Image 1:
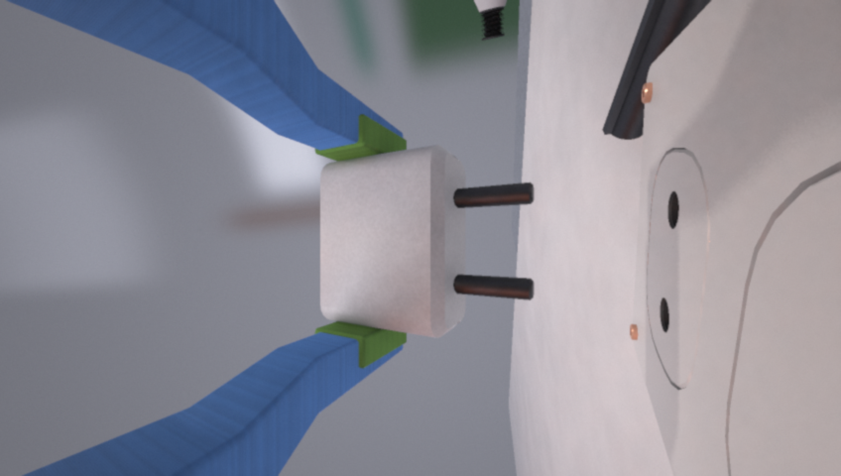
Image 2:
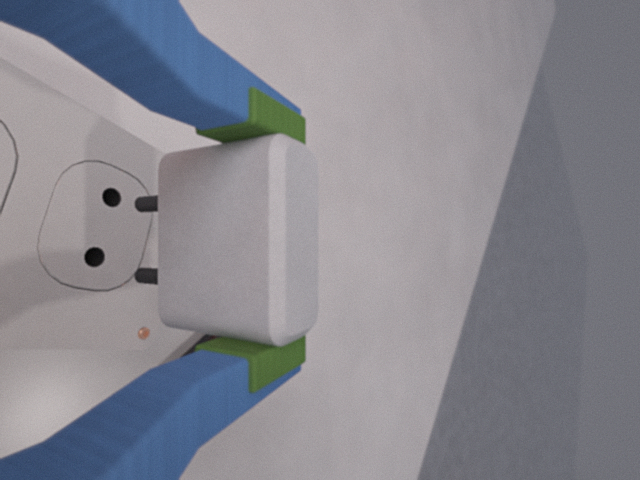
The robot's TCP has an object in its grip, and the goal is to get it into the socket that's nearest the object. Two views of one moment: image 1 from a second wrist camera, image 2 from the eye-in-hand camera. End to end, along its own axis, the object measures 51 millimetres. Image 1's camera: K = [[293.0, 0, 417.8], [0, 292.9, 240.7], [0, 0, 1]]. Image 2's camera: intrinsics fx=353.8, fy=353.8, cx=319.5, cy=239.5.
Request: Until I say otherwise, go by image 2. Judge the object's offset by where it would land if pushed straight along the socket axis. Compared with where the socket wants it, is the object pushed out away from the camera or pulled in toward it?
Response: Pulled in

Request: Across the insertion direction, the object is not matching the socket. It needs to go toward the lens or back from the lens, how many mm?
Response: Back from the lens, 3 mm.

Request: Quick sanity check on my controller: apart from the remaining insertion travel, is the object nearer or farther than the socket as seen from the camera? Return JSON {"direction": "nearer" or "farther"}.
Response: {"direction": "nearer"}

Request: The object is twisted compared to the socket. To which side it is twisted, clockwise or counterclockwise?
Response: Counterclockwise

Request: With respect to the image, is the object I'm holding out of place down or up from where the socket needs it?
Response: down
